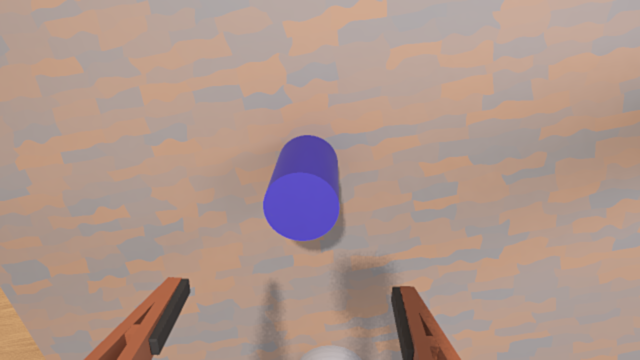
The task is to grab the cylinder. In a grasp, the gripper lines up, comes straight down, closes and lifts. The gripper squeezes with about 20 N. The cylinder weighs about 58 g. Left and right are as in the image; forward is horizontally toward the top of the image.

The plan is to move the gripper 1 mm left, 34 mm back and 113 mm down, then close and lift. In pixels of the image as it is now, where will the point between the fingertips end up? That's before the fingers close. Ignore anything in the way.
(307, 215)

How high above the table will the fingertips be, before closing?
18 mm

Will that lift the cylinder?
No.
